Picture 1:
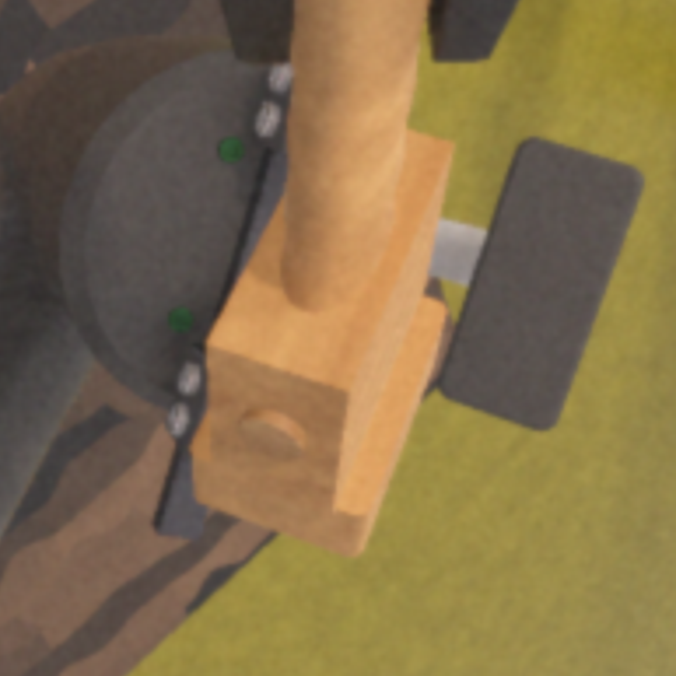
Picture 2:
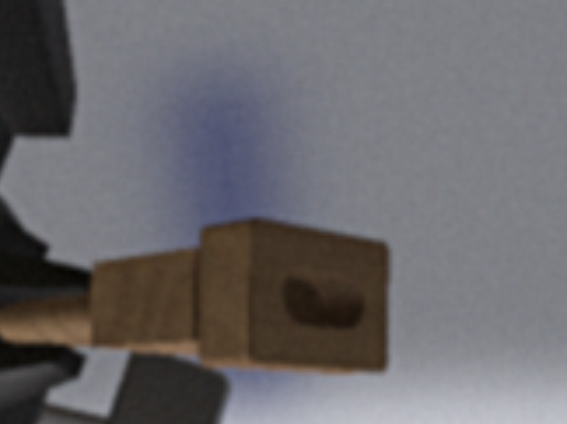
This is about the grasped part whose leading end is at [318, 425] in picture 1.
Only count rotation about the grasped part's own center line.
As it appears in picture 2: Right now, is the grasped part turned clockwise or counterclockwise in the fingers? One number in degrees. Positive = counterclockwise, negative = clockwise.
22
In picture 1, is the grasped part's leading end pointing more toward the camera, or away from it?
away
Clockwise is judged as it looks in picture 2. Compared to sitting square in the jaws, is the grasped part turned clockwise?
no
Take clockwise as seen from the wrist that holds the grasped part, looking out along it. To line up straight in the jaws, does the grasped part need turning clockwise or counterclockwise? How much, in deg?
counterclockwise, 22 degrees
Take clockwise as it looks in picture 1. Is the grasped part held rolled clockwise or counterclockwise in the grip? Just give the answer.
clockwise
